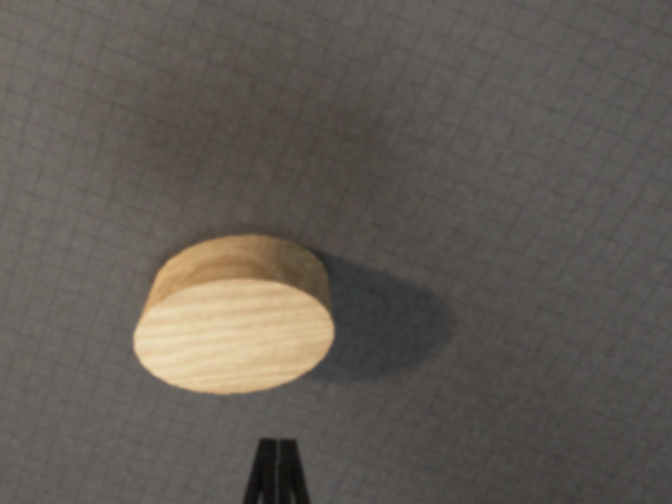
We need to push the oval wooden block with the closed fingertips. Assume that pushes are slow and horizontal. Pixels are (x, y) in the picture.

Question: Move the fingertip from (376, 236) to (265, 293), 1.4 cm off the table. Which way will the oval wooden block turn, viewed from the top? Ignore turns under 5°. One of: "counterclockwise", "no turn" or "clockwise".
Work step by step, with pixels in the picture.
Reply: In the picture, it goes mostly left.
The center of mass is at (236, 311).
The push's line passes through the center of mass.
Pushing left, through the center of mass, slides it with almost no turn.
Answer: no turn
